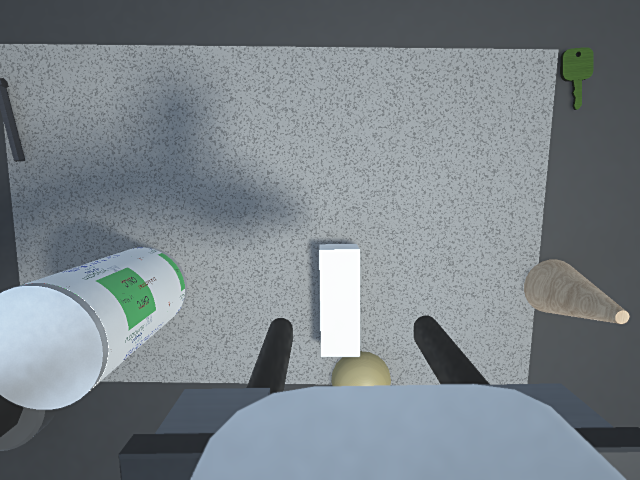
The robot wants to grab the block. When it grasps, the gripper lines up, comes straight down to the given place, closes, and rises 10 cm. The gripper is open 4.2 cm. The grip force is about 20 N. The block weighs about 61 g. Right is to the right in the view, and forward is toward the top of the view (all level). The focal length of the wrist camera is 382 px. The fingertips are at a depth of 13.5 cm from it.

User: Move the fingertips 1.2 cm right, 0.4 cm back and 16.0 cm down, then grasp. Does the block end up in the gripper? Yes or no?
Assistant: No

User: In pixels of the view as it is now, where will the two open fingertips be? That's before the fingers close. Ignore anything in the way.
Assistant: [324, 258] and [379, 257]

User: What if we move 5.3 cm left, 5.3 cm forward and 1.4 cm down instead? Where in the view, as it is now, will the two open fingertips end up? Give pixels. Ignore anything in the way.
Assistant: [153, 180] and [266, 178]

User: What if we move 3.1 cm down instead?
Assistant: [298, 305] and [395, 303]

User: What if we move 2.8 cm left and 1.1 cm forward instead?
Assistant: [214, 302] and [334, 300]

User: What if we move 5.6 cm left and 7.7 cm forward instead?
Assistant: [120, 104] and [249, 101]
